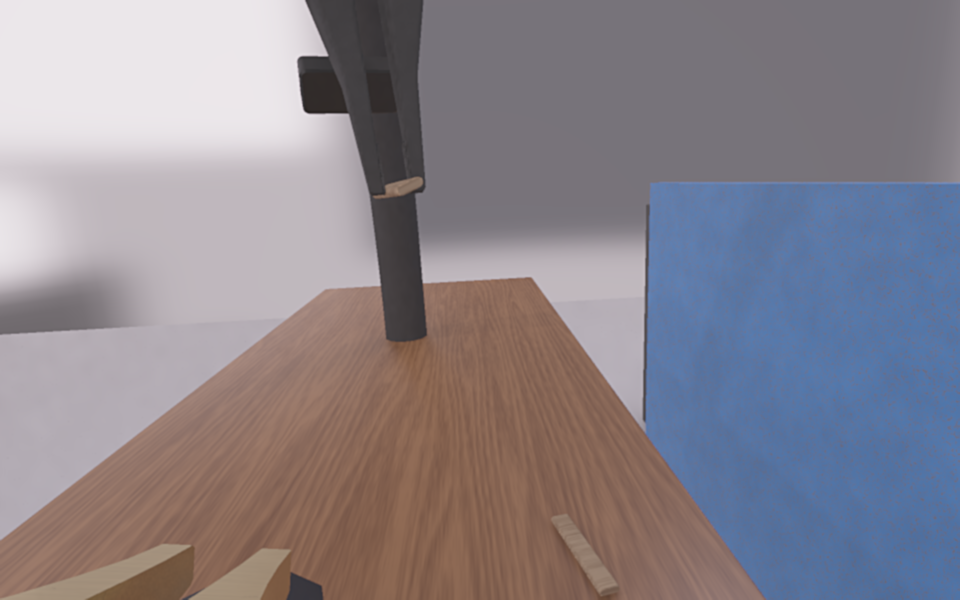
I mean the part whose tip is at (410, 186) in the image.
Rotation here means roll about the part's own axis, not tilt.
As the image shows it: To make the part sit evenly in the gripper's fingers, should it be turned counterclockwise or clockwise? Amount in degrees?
clockwise, 21°

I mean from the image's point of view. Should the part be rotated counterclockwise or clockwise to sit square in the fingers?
clockwise

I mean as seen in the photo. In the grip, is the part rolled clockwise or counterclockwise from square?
counterclockwise

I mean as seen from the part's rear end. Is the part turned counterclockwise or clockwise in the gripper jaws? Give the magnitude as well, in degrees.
clockwise, 21°

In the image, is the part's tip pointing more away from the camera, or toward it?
toward
